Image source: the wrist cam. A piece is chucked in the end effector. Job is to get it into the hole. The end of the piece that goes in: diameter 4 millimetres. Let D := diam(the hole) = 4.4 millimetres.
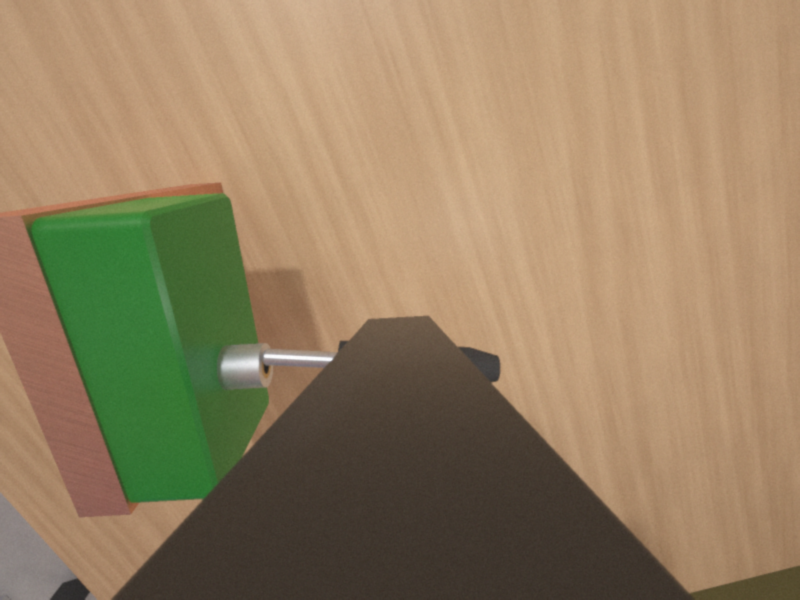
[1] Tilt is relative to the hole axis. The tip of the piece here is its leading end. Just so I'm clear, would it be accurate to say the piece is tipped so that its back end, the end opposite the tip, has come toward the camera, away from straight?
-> No
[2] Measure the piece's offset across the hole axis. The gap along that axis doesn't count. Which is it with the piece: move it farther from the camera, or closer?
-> Move it farther from the camera, 2 mm.
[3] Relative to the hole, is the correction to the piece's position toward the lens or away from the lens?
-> Away from the lens
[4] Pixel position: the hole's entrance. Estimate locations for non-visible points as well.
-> (266, 365)
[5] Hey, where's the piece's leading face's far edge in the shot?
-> (265, 356)
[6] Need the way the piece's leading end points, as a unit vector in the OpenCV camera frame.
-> [-1.00, -0.06, -0.04]
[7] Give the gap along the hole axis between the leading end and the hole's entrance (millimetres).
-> 0 mm
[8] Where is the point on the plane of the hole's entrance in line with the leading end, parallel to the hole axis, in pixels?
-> (263, 356)
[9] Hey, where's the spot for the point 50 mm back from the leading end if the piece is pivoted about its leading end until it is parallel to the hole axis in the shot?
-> (471, 344)
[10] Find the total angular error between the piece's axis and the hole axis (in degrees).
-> 7°
